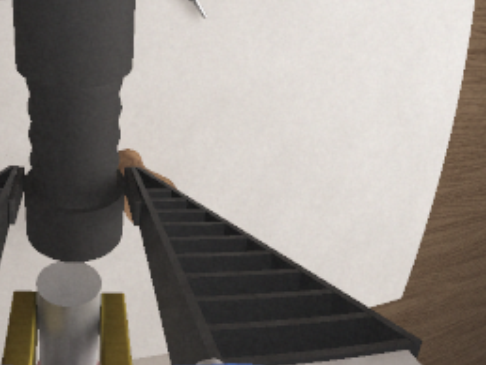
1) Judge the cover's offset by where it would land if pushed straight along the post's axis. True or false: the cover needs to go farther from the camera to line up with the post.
False
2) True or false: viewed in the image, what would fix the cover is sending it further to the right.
False
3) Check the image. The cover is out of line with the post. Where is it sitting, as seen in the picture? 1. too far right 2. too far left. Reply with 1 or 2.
1
